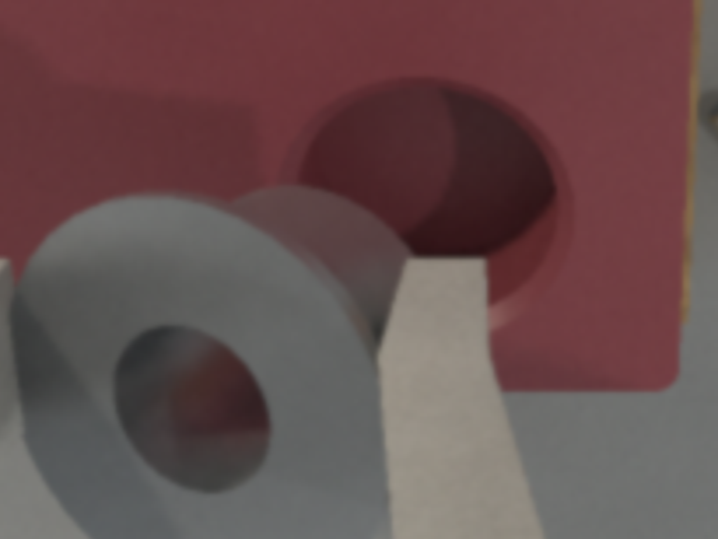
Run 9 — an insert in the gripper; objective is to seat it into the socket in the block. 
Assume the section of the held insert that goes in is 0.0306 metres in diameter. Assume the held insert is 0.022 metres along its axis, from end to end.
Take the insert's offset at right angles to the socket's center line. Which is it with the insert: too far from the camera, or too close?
Too far from the camera, 3.9 mm.
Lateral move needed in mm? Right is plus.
9.2 mm
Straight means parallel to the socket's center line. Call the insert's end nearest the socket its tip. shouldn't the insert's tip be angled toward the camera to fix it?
yes
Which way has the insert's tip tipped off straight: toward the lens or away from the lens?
Away from the lens, by 3.4°.
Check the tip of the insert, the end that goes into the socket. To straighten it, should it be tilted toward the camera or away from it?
Toward the camera
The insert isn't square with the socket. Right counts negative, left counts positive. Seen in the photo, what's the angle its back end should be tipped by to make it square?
-22.6°
